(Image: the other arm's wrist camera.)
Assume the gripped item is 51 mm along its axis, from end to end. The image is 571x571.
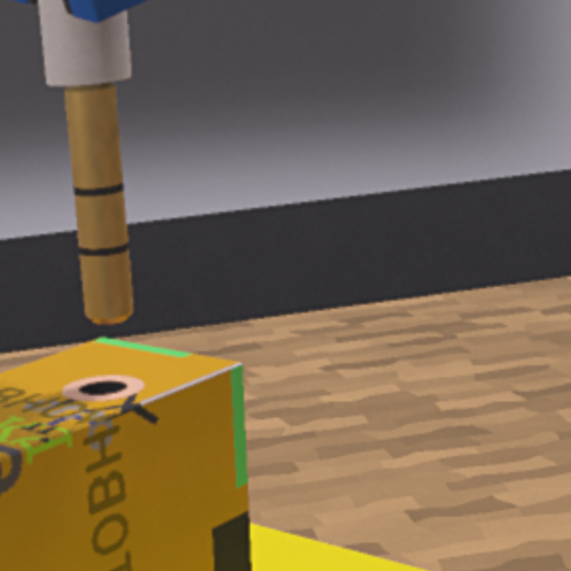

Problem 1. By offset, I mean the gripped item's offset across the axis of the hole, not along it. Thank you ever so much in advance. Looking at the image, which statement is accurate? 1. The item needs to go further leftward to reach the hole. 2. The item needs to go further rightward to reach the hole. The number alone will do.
1
